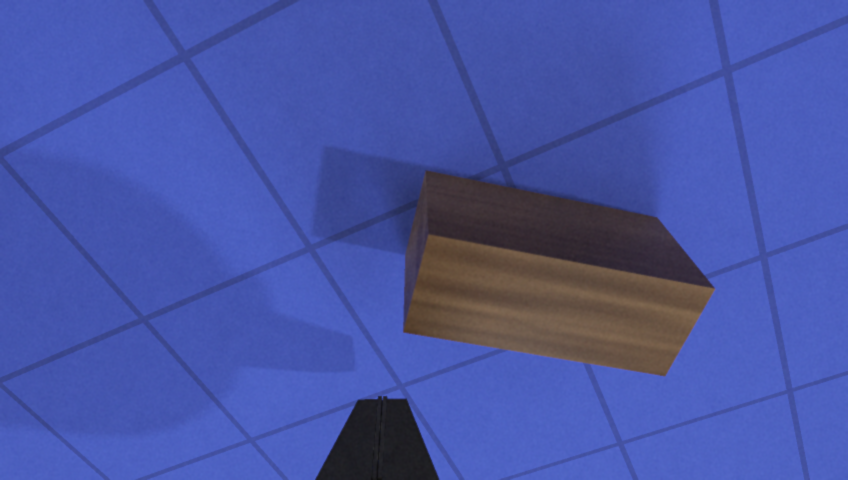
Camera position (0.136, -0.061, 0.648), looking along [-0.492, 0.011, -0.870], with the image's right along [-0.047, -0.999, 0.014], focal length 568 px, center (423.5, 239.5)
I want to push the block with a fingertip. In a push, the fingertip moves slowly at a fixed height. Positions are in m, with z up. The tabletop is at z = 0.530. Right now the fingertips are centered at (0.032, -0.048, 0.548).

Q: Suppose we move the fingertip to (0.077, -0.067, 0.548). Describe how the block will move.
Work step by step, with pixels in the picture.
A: The push goes from (383, 413) to (458, 253).
In the picture, it goes mostly up.
The center of mass is at (541, 269). Projected to the push's height, it's at (544, 278).
The push's line passes left of the center of mass.
Pushing up, left of the center of mass, turns it clockwise.
Answer: It slides, and turns clockwise by about 35° (seen from above).

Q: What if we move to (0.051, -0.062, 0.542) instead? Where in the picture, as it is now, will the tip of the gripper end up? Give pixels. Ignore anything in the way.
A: (436, 333)
